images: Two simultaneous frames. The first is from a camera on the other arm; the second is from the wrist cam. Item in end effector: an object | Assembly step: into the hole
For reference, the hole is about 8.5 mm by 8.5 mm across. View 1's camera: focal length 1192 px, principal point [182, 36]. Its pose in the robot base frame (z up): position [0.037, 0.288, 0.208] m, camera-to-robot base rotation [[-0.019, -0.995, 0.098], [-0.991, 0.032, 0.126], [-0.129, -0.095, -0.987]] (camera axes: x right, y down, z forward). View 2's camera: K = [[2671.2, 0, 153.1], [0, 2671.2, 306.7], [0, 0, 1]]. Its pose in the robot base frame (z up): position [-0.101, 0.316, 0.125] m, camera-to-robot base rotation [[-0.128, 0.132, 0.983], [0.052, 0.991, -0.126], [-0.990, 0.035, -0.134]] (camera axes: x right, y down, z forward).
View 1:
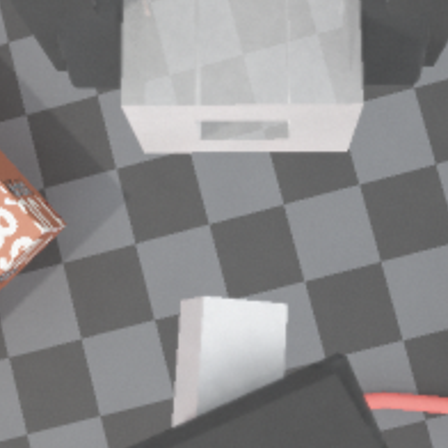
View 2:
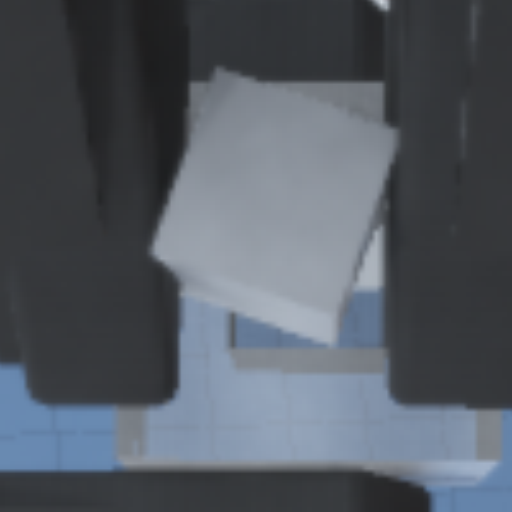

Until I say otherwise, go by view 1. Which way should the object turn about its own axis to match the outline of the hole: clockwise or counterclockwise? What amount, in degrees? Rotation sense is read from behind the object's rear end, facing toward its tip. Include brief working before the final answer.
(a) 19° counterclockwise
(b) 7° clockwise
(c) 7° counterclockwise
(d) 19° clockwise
Across its tip, its midline runs from [192, 298] to [272, 306]
Matched to the hole, that would run from [190, 299] to [275, 305]
So it's rolled about 19° clockwise
Final answer: a
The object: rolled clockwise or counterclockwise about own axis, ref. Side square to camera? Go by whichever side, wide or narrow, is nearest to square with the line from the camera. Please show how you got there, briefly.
Across its tip, its midline runs from [192, 298] to [272, 306]
Square to the camera, that would run from [190, 299] to [275, 305]
So it's rolled about 17° clockwise
Final answer: clockwise
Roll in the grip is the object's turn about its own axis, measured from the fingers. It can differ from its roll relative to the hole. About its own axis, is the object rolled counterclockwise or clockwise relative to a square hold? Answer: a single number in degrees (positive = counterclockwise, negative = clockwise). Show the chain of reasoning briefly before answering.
Across its tip, its midline runs from [192, 298] to [272, 306]
Square in the fingers, that would run from [190, 299] to [275, 305]
So it's rolled about 19° clockwise
Final answer: -19
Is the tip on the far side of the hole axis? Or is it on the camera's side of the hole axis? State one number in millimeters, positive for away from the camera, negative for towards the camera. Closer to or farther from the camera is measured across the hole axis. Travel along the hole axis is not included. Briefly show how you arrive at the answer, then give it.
Tip at [232, 302], hole at [243, 130]
Gap along the axis ≈ 15.6 mm
Pushed straight in, it lands at [231, 128]
Its miss has a component of 2.1 px towards the camera
Scale that way ≈ 2.29 px/mm
Offset = 2.1 / 2.29 = 0.9 mm
Final answer: -0.9
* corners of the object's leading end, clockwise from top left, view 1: [181, 300], [204, 296], [287, 304], [259, 307]
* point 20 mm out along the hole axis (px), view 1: [245, 354]
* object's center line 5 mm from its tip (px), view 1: [229, 361]
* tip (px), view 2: [286, 247]
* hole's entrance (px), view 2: [308, 269]
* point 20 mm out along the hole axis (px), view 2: [305, 210]
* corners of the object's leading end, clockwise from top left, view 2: [238, 148], [385, 199], [333, 346], [186, 295]
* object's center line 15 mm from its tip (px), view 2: [281, 219]
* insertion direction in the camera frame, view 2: [0.06, 0.12, 0.99]
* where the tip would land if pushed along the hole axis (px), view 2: [290, 289]
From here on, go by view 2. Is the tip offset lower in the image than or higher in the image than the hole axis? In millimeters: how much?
1.1 mm lower
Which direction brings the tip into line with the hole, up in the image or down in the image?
up
